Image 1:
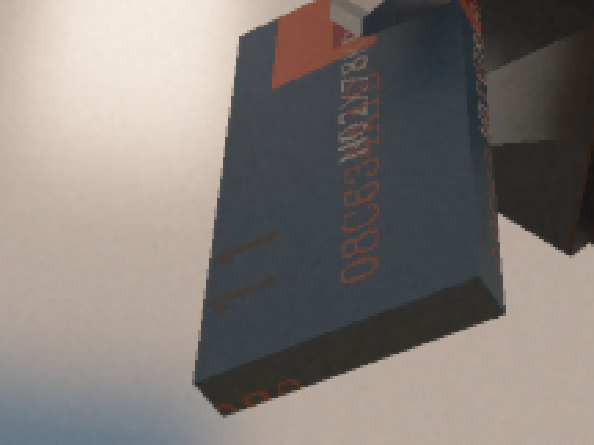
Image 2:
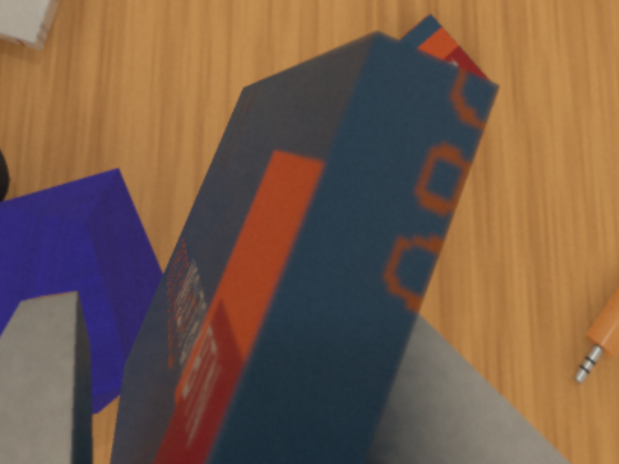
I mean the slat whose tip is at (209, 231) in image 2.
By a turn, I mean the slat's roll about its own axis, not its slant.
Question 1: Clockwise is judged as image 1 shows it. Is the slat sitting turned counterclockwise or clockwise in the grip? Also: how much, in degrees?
32 degrees counterclockwise
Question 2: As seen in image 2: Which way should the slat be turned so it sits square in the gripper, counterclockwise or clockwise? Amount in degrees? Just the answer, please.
32 degrees counterclockwise
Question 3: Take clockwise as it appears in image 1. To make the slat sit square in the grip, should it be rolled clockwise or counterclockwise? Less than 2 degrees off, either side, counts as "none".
Clockwise
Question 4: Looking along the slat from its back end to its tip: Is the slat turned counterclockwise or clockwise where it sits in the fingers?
Clockwise
